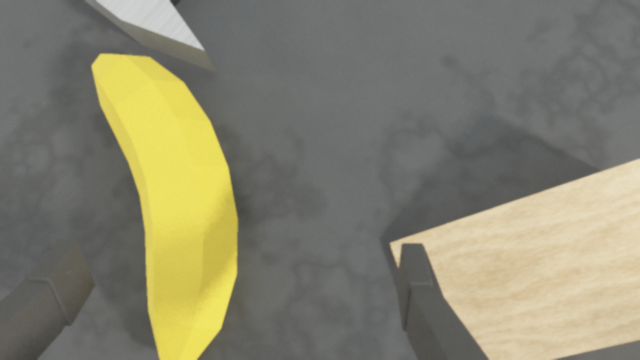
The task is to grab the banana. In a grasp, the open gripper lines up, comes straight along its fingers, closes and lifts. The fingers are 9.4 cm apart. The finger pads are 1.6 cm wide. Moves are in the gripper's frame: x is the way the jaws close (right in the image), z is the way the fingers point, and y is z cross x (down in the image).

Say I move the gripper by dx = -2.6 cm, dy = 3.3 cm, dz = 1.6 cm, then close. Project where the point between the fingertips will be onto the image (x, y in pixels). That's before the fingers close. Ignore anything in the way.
[189, 299]

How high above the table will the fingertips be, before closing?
1.0 cm

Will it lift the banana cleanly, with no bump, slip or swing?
Yes.
